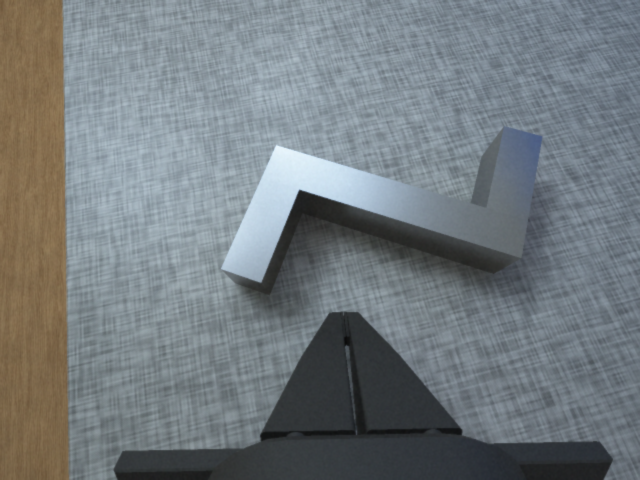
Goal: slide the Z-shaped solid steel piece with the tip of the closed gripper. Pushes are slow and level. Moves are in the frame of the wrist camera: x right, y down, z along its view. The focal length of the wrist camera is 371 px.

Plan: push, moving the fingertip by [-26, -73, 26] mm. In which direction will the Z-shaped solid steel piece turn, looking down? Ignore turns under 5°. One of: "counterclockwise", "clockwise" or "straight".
clockwise
